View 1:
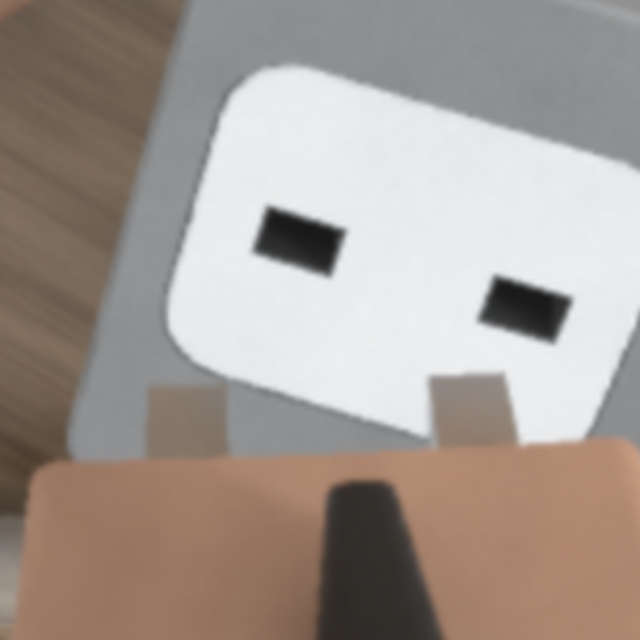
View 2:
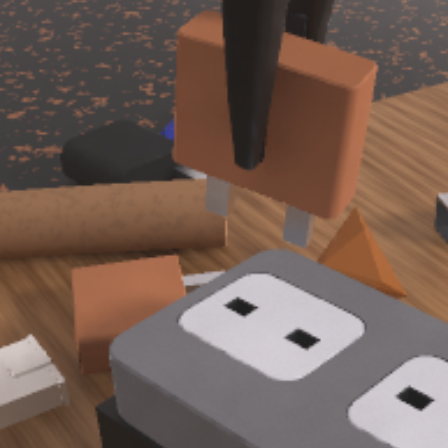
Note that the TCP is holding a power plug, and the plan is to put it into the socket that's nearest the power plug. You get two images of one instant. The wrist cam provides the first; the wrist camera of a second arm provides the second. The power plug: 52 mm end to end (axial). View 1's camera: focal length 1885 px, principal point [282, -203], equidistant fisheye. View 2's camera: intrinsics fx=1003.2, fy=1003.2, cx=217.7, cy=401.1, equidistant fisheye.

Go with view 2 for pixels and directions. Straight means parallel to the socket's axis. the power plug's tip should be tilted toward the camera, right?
yes
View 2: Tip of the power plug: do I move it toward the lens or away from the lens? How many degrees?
Toward the lens, 9.3°
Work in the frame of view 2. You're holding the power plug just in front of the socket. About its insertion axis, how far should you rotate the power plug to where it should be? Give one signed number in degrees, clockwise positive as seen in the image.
+16.4°
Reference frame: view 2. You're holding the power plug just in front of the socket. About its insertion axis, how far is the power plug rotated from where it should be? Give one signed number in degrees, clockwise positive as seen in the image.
-16.4°
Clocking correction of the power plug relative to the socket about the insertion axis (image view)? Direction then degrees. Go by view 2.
CW 16.4 deg
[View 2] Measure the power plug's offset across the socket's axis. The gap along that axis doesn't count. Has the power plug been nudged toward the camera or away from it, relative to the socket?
Away from it
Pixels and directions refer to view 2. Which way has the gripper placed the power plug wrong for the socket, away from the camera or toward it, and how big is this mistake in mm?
Away from the camera, 5 mm.
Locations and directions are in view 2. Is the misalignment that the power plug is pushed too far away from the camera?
Yes
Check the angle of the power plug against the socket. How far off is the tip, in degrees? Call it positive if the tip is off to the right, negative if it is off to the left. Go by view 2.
-6.5°
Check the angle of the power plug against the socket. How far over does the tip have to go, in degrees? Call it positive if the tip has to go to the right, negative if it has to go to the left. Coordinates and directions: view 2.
+6.5°
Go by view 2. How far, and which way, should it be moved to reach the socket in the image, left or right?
2 mm right
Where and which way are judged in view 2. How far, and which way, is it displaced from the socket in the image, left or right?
2 mm left
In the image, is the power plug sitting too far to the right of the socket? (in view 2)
No
